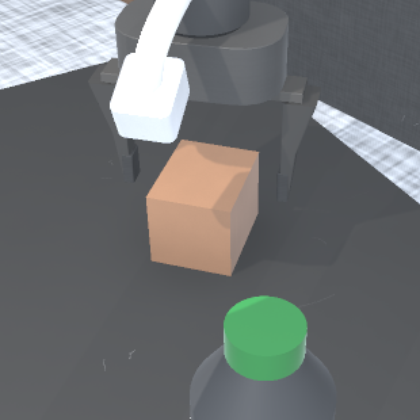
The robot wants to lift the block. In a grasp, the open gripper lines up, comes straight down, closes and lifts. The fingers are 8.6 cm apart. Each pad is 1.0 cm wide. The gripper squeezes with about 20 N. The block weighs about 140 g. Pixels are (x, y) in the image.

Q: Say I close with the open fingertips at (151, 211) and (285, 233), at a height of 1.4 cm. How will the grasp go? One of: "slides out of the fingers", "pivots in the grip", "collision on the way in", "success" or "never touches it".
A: success
